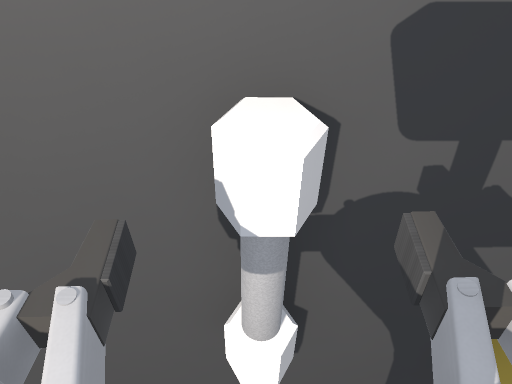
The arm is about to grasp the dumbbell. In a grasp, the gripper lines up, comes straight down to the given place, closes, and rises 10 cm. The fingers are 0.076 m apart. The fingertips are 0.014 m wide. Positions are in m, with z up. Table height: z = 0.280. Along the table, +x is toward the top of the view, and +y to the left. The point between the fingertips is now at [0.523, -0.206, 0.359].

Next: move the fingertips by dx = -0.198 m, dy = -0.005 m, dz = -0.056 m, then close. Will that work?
No
